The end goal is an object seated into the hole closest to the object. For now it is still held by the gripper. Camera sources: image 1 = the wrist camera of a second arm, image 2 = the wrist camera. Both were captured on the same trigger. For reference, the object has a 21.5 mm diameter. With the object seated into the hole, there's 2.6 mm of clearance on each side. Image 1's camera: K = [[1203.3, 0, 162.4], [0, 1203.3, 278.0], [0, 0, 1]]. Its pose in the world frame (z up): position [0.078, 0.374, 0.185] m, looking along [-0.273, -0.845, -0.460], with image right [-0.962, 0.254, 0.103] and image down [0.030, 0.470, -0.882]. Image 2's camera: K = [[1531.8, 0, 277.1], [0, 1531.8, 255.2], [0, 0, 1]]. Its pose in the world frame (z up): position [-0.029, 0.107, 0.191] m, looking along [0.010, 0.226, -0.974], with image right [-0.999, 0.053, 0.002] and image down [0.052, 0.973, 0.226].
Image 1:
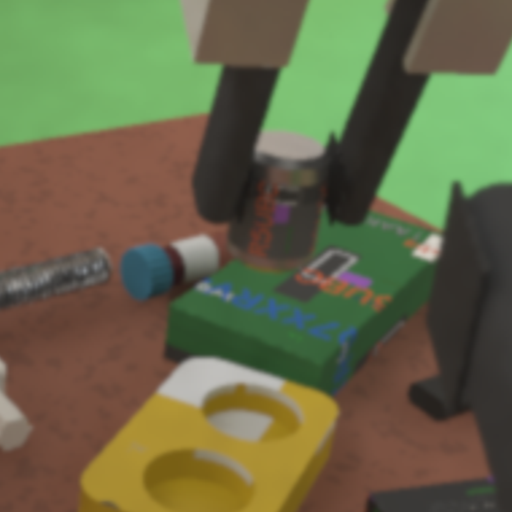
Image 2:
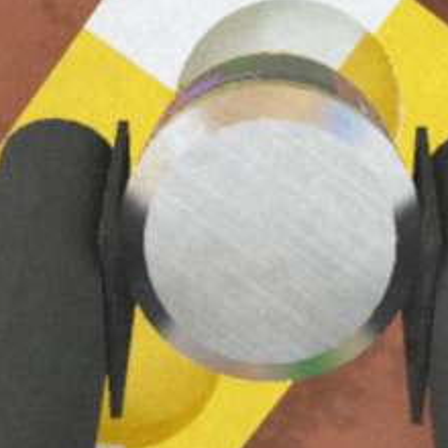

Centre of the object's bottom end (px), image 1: (268,256)
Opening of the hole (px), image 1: (251,411)
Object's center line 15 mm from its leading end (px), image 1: (277,200)
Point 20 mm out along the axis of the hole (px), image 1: (262,345)
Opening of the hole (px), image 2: (287,113)
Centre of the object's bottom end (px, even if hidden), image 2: (270,171)
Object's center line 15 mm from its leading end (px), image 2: (270,204)
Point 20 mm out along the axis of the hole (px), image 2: (289,139)
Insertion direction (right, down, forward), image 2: [0.00, -0.23, 0.97]
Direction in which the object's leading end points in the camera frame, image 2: [0.00, -0.23, 0.97]
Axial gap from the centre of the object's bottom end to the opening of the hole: 44.7 mm
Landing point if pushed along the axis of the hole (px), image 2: (271,105)
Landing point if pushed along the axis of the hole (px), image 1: (243,409)
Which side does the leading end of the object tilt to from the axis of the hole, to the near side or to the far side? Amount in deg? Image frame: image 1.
0°
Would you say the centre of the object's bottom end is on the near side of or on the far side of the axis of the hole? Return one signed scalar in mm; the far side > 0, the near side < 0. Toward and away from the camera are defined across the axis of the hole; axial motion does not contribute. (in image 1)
0.3
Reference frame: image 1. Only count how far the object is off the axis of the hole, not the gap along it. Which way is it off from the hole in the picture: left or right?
Left
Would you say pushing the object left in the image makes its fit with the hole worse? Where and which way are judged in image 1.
Yes
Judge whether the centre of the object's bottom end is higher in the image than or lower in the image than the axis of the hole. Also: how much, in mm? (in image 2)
1.0 mm higher
